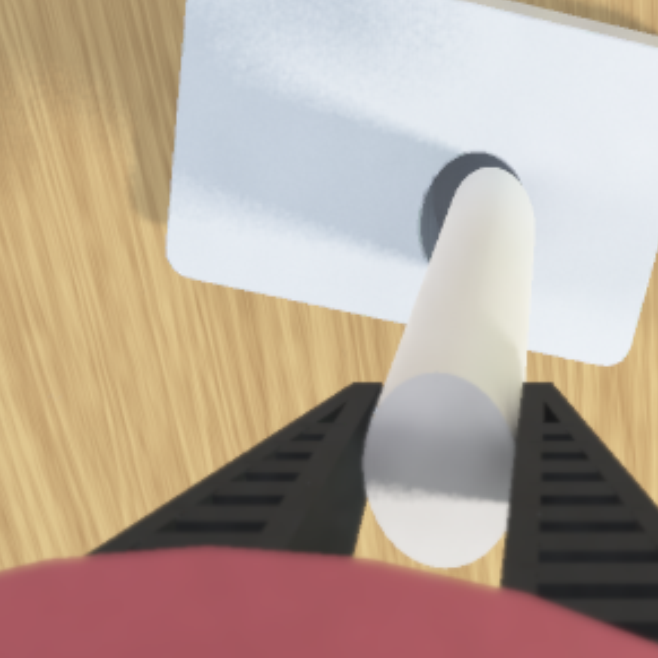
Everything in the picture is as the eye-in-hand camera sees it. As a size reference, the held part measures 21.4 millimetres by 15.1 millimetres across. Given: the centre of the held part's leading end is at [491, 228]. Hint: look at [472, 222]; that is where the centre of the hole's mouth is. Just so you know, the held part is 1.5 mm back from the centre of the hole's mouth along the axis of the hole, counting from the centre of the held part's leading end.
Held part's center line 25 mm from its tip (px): [483, 270]
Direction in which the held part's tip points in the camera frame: [0.00, -0.41, 0.91]
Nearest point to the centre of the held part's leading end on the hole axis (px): [471, 224]
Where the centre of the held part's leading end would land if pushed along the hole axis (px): [492, 226]
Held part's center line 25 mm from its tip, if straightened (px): [483, 270]

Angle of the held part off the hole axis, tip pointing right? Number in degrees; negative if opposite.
0.0

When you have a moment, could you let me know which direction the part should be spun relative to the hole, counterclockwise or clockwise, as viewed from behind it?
Clockwise

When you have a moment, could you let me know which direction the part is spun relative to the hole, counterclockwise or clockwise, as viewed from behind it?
Counterclockwise
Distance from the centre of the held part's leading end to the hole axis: 3.5 mm
